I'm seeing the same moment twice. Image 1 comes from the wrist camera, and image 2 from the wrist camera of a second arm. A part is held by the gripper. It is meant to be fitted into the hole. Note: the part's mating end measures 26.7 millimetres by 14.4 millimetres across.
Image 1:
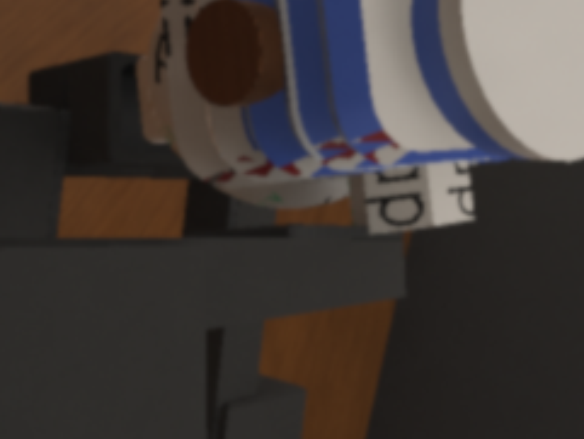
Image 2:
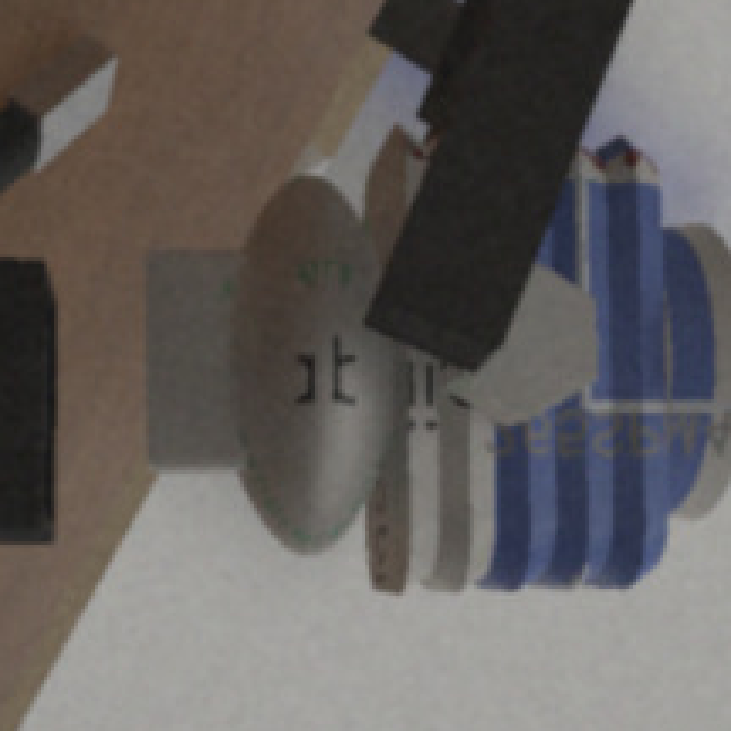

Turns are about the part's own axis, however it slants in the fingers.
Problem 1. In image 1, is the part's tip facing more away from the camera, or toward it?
Away
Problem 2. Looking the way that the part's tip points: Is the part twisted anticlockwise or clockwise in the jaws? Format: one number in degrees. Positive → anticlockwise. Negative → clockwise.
6
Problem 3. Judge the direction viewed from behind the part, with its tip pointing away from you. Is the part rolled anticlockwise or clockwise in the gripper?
Anticlockwise
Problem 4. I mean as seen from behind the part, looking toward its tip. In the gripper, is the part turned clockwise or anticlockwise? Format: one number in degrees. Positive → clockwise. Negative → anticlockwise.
-6
